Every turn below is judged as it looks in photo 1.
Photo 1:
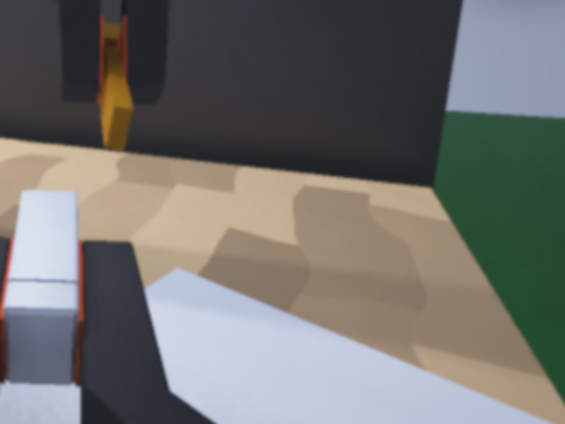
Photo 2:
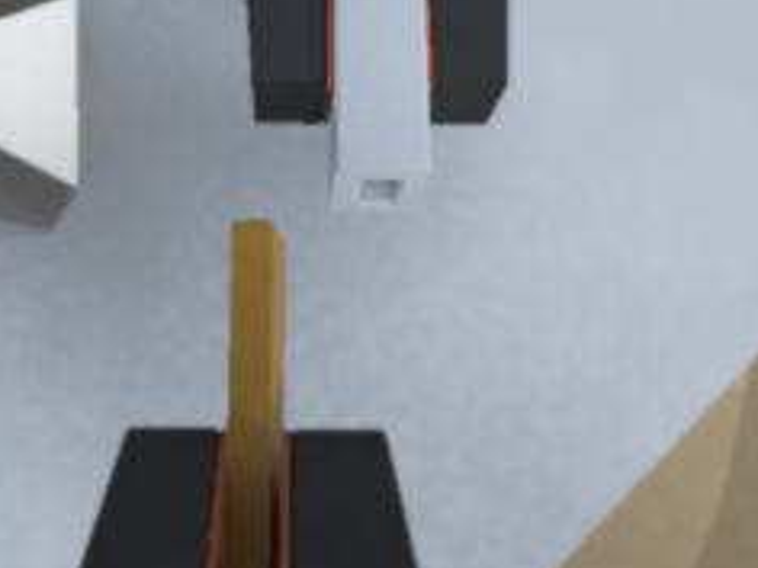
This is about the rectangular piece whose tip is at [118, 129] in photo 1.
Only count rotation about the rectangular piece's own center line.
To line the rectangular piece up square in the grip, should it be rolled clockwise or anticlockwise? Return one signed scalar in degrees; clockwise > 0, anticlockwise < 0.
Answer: -7.4

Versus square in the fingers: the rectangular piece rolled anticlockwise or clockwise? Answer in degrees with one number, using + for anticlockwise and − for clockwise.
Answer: -7.4
